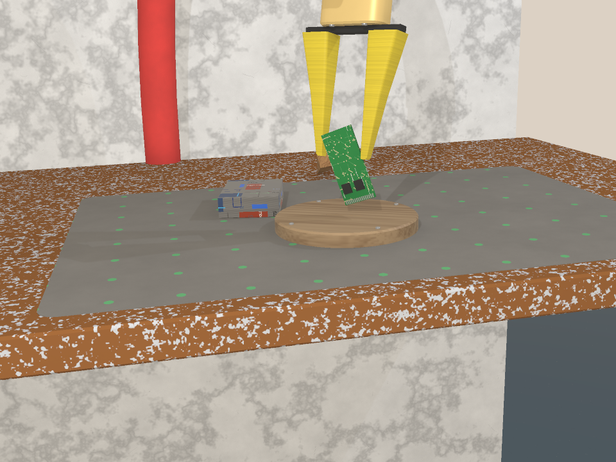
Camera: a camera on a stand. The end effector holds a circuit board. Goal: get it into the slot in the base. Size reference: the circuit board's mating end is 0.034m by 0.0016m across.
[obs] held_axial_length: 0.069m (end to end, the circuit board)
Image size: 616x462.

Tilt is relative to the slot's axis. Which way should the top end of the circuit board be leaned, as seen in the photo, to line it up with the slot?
Right

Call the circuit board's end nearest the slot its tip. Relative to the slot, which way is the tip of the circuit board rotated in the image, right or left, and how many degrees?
Right, 18.5 degrees

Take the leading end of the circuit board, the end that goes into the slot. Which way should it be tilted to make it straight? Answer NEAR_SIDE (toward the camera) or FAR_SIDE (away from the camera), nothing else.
FAR_SIDE

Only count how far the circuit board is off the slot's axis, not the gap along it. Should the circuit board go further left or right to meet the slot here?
left

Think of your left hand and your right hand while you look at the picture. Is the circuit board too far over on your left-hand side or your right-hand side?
It's too far over on the right-hand side.

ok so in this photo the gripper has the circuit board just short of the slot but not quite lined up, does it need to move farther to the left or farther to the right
farther to the left
